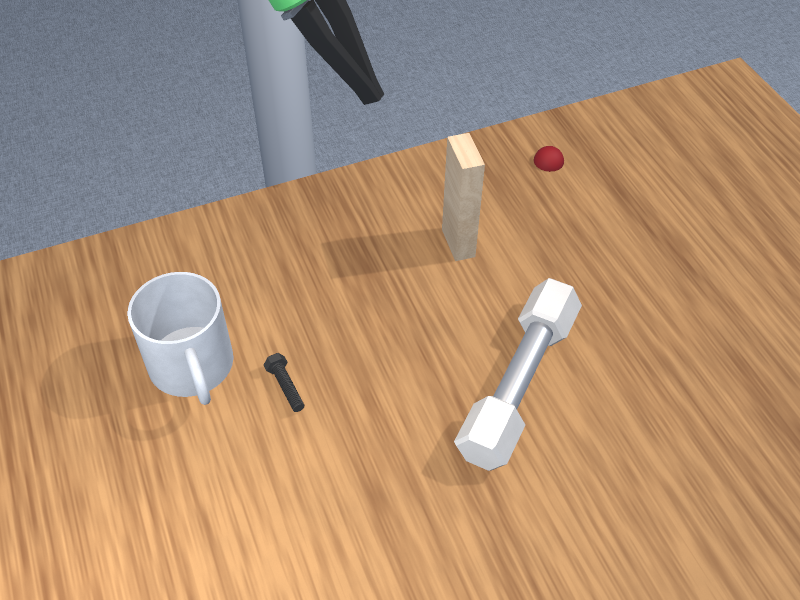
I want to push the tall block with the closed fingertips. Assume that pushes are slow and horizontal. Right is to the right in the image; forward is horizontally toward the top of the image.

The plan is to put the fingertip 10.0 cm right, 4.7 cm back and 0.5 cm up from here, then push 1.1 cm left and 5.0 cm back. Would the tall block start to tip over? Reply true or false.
true
